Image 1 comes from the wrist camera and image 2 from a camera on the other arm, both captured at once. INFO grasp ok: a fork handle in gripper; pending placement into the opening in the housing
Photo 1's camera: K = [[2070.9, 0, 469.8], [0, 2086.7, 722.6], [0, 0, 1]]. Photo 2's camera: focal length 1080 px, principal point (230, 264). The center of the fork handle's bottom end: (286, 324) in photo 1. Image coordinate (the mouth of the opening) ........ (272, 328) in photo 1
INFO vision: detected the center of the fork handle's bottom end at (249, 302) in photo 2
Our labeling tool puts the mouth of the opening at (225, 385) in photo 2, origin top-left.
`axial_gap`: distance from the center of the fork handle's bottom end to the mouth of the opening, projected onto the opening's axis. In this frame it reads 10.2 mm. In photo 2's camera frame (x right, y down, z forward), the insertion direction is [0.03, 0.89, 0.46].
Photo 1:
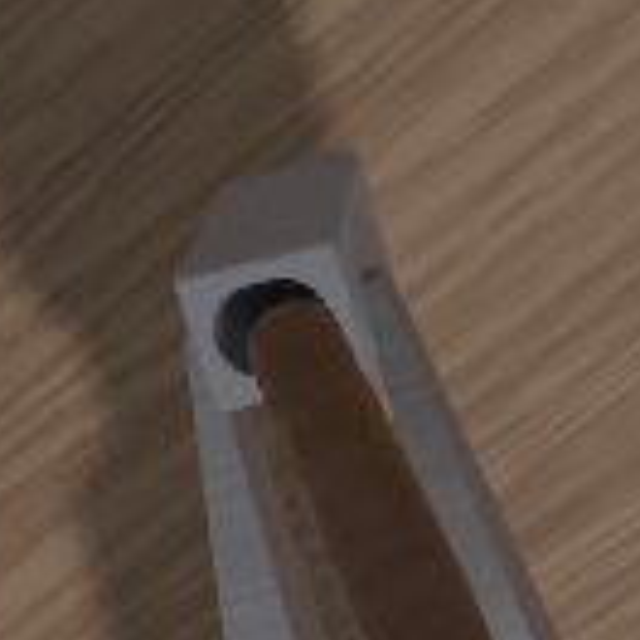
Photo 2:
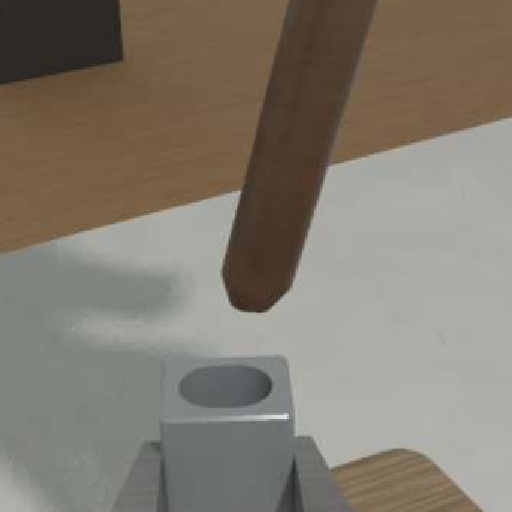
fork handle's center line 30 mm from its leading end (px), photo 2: (309, 87)
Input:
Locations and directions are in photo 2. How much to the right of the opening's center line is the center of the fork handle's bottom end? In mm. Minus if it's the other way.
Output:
3.3
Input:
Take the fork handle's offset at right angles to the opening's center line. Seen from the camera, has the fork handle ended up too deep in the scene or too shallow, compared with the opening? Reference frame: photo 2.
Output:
Too deep
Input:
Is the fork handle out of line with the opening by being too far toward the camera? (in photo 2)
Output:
No
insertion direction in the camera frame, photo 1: [0.02, -0.47, 0.88]
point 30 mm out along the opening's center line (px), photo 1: (236, 437)
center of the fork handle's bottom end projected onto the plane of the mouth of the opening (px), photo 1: (296, 291)
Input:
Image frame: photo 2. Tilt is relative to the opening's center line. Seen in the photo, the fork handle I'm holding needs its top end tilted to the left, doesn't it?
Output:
Yes
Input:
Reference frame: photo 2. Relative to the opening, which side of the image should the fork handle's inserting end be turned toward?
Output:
Right
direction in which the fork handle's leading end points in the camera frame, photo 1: [-0.24, -0.52, 0.82]
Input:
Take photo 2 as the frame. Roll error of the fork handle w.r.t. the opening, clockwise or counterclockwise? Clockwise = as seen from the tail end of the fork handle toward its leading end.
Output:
counterclockwise
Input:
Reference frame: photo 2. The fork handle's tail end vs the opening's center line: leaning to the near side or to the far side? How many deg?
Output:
near side, 8°
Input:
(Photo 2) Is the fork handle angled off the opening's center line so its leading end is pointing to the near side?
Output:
no
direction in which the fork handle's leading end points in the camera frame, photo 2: [-0.20, 0.80, 0.57]
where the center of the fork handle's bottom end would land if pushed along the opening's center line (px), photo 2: (251, 371)
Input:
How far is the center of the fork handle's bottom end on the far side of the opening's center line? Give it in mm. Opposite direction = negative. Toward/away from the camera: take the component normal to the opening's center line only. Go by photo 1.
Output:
-4.3
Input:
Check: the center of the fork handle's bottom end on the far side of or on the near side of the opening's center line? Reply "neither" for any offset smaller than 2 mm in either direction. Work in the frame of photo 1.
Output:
near side
